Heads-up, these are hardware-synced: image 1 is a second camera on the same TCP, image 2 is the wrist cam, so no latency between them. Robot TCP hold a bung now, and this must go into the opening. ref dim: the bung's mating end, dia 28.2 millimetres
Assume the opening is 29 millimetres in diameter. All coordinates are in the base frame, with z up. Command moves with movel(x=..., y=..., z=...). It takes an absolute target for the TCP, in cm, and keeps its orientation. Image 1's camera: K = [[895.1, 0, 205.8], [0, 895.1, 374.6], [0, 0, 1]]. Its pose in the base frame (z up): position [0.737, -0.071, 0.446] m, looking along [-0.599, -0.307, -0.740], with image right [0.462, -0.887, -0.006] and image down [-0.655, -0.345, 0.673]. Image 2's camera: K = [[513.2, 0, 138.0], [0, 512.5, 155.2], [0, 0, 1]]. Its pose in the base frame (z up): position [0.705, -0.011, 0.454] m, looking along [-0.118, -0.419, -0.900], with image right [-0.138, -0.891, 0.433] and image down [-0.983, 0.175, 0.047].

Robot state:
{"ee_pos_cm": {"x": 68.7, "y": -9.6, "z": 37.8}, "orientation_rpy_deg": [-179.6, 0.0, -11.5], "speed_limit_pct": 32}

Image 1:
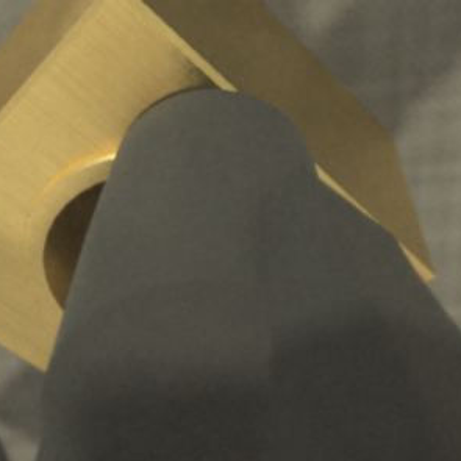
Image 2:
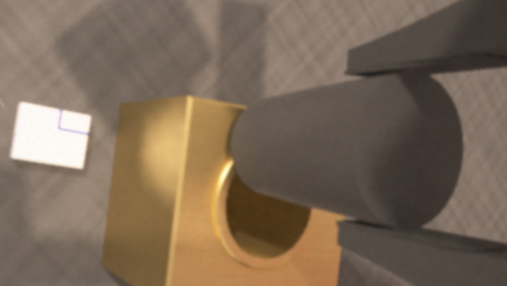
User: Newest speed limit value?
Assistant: 32%
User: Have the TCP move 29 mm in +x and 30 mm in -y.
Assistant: movel(x=71.6, y=-12.6, z=37.8)
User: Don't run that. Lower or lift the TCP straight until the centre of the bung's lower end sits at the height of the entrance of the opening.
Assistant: movel(x=68.7, y=-9.6, z=37.7)
